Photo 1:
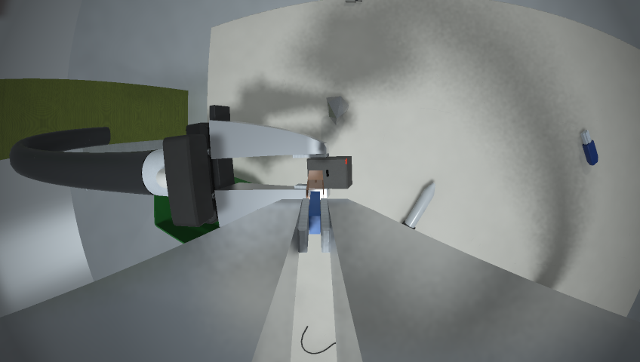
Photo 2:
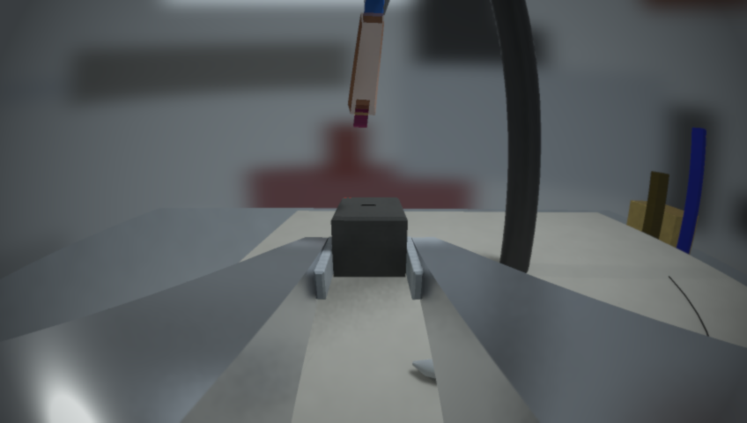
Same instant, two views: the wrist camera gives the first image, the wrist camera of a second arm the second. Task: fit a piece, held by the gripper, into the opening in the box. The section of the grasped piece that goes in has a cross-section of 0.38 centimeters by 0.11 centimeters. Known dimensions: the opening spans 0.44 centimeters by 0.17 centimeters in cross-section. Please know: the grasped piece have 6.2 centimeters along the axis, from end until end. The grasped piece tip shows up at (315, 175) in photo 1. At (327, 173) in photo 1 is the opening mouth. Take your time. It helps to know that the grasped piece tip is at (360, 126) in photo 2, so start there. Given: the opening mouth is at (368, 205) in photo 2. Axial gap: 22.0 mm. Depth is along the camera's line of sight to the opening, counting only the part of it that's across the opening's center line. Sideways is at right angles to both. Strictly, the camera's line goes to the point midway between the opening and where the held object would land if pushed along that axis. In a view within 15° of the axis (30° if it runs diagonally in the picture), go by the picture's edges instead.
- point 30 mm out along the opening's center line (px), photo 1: (310, 182)
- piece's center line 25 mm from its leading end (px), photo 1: (315, 188)
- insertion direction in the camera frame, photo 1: [0.30, -0.18, 0.94]
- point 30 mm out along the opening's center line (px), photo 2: (368, 98)
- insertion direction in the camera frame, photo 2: [0.00, 0.97, 0.24]
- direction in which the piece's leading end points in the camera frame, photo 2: [-0.09, 0.99, -0.07]
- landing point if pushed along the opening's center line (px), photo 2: (360, 205)
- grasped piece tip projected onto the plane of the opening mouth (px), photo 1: (327, 169)

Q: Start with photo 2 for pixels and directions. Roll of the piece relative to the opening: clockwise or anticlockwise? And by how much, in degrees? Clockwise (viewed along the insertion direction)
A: Can't tell exactly from this view: somewhere between 13.0° clockwise and 20.0° anticlockwise. I'd look again from closer, or from another side.

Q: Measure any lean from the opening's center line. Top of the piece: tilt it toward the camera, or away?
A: Toward

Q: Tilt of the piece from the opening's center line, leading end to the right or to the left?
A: left

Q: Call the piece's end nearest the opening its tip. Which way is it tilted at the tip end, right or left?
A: left

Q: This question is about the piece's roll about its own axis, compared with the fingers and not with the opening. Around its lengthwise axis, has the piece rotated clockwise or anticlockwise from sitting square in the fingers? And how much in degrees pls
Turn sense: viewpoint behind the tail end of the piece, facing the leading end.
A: Unclear from this view: somewhere between 15.0° clockwise and 18.0° anticlockwise. A closer look or another angle would help.
